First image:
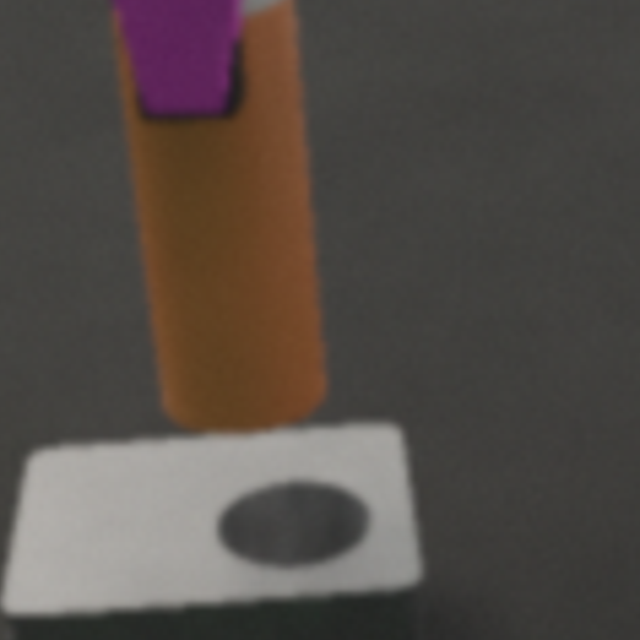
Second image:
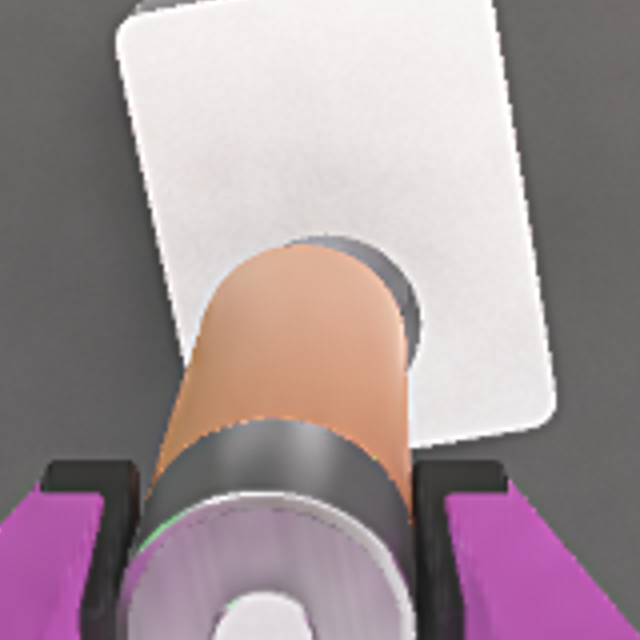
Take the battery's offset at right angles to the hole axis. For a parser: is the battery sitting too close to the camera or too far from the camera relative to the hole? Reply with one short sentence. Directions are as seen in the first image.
It is too close to the camera.

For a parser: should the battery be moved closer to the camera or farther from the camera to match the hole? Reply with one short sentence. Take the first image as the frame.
It should be moved farther from the camera.

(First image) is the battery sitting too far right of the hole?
no

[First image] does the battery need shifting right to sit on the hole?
yes

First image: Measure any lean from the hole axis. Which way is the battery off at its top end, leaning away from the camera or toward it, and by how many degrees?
Toward the camera, 2°

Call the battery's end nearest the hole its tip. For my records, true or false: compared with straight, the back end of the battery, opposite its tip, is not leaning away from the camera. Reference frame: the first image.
True

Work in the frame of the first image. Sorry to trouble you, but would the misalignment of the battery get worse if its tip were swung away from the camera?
Yes
